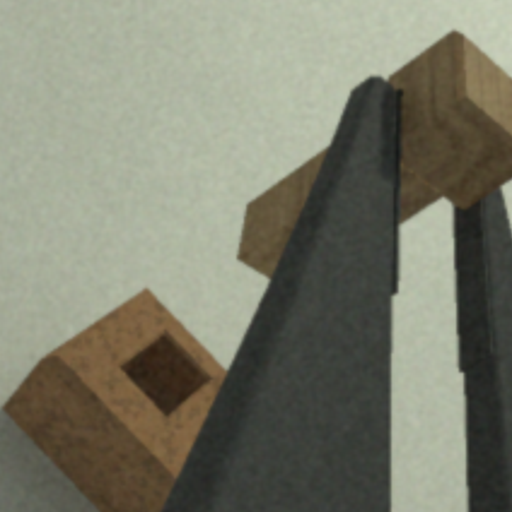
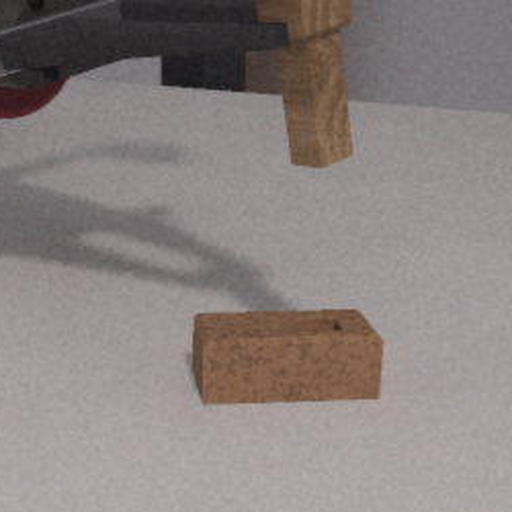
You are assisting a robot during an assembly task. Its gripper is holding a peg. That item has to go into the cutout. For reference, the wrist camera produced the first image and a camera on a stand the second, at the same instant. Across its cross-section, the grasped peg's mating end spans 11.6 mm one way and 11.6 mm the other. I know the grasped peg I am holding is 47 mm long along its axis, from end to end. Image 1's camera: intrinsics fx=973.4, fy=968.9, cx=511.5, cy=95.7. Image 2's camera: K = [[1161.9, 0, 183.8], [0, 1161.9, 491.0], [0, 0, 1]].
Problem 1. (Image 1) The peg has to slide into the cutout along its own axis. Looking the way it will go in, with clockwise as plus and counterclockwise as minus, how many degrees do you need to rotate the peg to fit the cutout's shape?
+33°
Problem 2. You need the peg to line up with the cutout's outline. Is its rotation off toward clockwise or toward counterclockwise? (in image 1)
It's off toward counterclockwise.
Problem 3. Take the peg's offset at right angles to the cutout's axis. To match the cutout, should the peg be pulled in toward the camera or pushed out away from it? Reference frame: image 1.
Pushed out
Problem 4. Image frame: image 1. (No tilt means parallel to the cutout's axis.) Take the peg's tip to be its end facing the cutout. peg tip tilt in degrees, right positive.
-11
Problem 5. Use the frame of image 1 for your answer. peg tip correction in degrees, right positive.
11
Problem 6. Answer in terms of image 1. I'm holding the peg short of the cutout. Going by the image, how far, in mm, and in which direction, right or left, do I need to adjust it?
1.2 mm, right
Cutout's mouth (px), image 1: (166, 372)
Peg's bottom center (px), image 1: (270, 248)
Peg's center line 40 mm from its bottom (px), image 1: (459, 119)
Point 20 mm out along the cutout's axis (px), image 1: (222, 312)
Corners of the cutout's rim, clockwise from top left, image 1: (120, 366), (165, 332), (209, 379), (168, 415)
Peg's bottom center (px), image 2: (322, 160)
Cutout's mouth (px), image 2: (317, 324)
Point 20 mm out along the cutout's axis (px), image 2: (321, 252)
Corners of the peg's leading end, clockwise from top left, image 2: (291, 164), (322, 151), (353, 155), (321, 168)
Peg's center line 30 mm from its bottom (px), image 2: (307, 41)
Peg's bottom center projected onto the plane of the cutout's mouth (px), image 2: (314, 317)
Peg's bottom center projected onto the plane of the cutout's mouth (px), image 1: (141, 389)
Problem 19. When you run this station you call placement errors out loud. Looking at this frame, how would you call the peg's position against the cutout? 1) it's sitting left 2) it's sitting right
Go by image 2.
1
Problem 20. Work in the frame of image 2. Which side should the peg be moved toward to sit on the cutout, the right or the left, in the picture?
right
